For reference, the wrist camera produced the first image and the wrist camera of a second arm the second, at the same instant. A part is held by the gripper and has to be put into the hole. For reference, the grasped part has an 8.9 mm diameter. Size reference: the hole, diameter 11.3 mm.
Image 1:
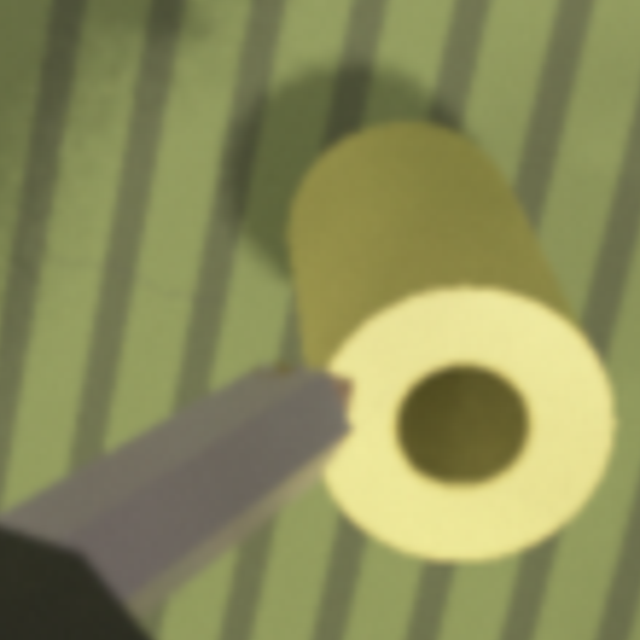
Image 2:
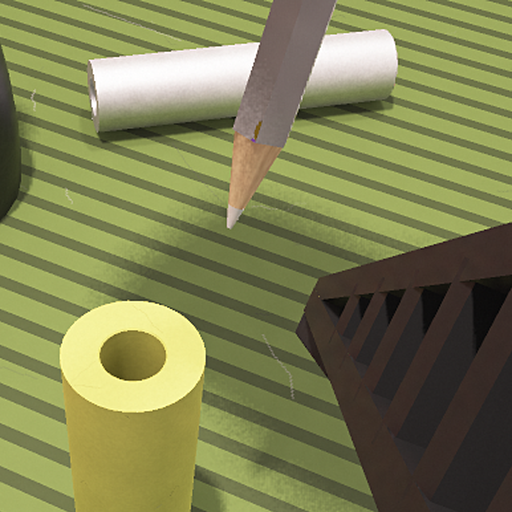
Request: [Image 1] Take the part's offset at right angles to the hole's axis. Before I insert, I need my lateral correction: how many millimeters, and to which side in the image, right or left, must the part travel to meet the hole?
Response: 7.6 mm, right

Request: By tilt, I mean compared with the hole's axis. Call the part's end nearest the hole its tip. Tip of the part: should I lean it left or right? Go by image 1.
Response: Left.

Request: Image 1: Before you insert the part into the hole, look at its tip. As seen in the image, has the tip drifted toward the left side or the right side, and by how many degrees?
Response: The right side, 16 degrees

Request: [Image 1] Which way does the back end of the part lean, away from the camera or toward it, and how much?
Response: Toward the camera, 14 degrees.

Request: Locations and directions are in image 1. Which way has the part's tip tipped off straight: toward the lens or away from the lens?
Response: Away from the lens, by 14°.

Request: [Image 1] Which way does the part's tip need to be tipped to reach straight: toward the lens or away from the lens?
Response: Toward the lens, by 14°.

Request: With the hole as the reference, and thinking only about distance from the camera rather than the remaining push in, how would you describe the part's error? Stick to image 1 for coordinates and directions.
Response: Closer to the camera than the target
